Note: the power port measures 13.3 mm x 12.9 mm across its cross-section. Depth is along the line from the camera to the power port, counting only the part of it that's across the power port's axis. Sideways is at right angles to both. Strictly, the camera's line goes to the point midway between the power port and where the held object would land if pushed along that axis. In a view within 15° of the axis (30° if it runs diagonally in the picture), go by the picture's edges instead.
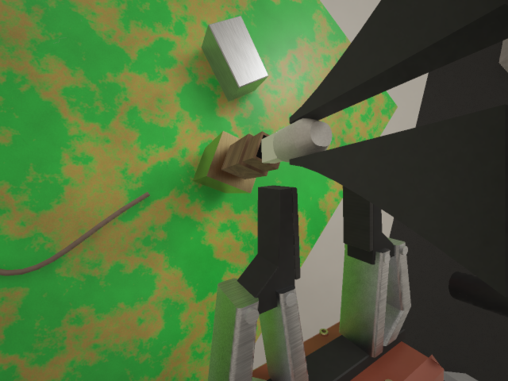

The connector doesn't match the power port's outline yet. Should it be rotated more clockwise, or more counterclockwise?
It should be rotated more clockwise.
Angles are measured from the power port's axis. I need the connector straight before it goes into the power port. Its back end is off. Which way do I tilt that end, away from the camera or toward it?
Toward the camera.
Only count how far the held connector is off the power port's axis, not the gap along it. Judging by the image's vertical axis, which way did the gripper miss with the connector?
Down
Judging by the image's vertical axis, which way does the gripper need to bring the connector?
Up
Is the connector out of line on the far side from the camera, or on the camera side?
On the camera side, 1.1 mm.
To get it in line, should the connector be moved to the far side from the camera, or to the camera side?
To the far side from the camera, 1.1 mm.
